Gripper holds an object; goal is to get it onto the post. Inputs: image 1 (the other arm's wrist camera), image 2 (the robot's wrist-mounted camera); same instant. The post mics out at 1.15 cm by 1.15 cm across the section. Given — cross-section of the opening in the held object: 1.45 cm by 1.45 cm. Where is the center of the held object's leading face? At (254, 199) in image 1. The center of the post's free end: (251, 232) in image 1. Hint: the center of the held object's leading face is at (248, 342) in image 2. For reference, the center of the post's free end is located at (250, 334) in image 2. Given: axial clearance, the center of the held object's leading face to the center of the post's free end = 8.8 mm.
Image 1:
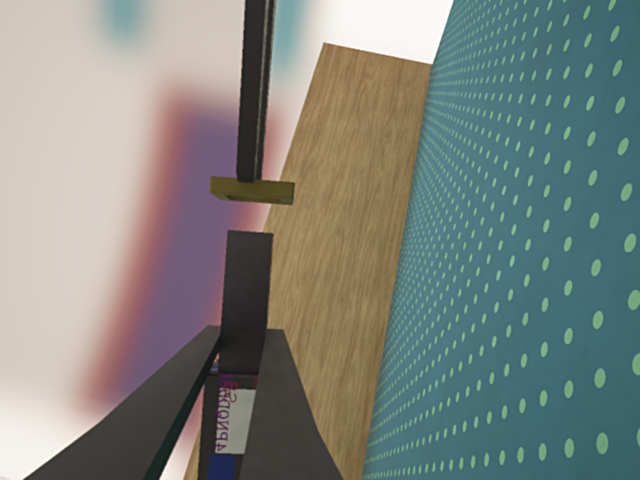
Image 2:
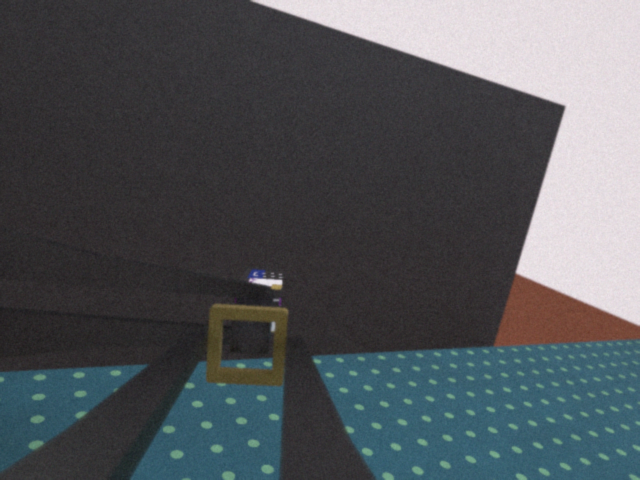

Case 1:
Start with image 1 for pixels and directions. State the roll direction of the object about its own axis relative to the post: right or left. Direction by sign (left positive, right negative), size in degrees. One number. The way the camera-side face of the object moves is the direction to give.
0
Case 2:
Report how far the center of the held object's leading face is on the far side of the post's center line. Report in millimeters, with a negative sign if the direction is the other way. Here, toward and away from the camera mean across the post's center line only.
+0.1
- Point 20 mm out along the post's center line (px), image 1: (256, 158)
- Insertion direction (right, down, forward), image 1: [-0.07, 1.00, -0.03]
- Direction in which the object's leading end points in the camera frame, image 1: [-0.07, 1.00, -0.02]
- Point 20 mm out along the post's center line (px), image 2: (244, 354)
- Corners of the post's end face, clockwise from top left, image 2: (231, 314), (270, 316), (268, 354), (229, 352)
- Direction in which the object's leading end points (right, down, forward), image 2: [-0.06, -0.07, 1.00]
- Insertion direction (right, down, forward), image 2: [-0.07, -0.07, 1.00]
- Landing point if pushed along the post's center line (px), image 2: (250, 334)
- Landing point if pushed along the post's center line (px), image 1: (251, 232)
